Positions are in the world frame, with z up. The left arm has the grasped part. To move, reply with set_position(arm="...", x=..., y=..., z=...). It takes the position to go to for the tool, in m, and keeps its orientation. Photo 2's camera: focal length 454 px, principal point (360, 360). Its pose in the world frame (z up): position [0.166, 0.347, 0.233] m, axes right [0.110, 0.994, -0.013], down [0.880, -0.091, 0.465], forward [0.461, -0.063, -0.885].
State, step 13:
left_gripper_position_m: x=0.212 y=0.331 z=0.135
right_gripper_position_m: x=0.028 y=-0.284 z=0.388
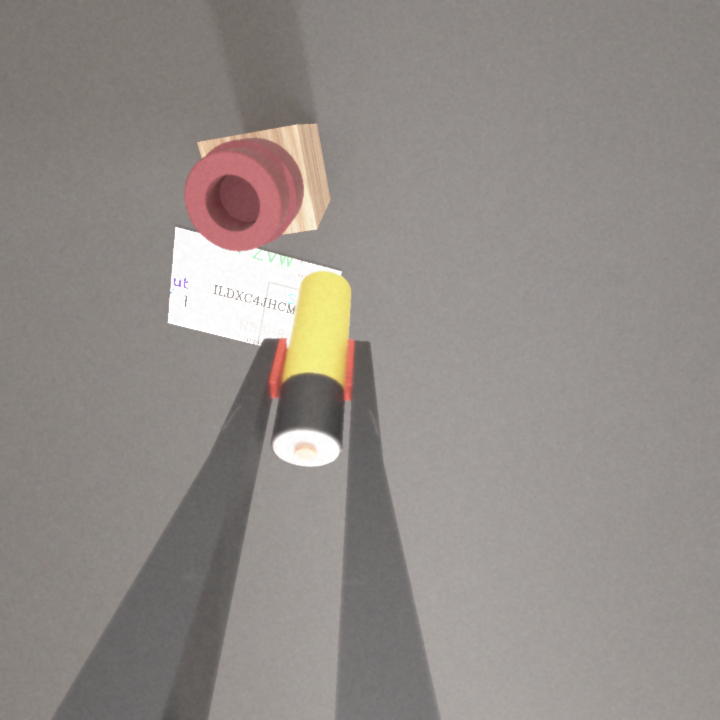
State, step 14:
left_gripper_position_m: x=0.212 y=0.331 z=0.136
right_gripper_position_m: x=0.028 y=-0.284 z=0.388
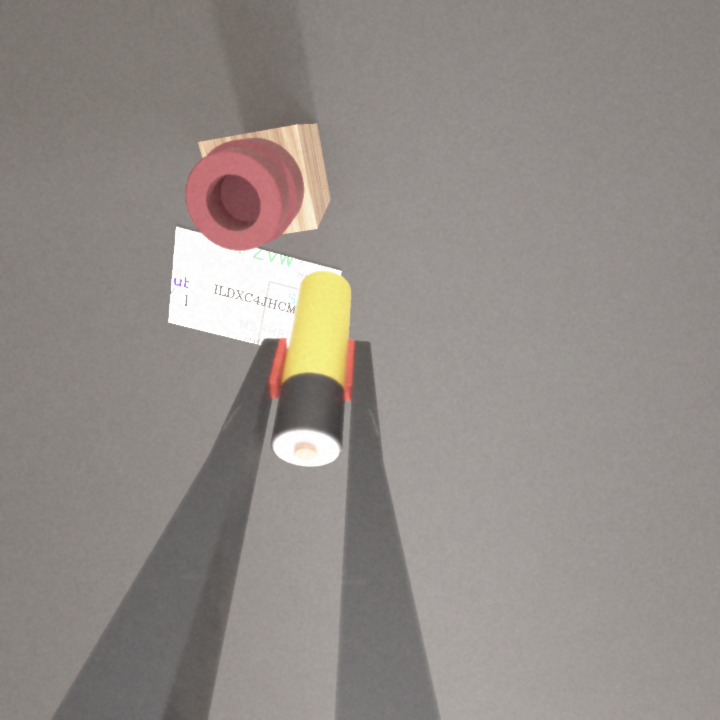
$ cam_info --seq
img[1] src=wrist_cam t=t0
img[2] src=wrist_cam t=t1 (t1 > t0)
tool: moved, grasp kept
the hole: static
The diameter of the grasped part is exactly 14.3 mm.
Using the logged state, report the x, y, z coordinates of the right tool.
x=0.028 y=-0.284 z=0.388

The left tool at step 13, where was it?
x=0.212 y=0.331 z=0.135
